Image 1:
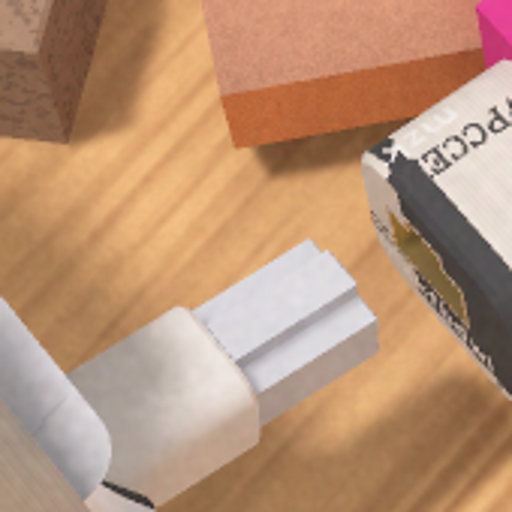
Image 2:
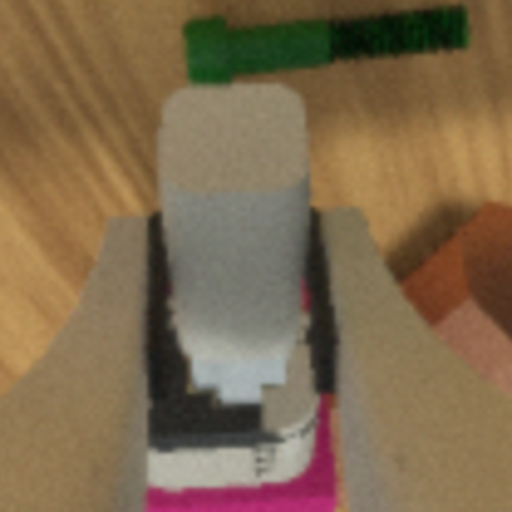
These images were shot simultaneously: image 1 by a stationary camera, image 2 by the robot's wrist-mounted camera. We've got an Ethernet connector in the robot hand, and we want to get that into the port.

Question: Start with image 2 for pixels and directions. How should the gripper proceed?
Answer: Swing the Ethernet connector's tail end 4.7° away from the viewer, pivoting on its leading end. Shift the Ethernet connector 0.7 mm to the left and 4.4 mm away from the viewer. Then guide it straight in.
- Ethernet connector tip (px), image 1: (345, 294)
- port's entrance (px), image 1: (428, 268)
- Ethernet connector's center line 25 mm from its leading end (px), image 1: (137, 425)
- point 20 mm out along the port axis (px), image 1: (267, 378)
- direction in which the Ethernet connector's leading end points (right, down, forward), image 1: [0.79, -0.51, 0.33]
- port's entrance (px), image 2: (233, 363)
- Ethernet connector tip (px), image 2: (238, 361)
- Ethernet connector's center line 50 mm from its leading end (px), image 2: (234, 155)
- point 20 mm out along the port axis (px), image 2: (231, 291)
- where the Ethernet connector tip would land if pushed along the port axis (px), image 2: (239, 392)
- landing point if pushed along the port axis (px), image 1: (420, 242)
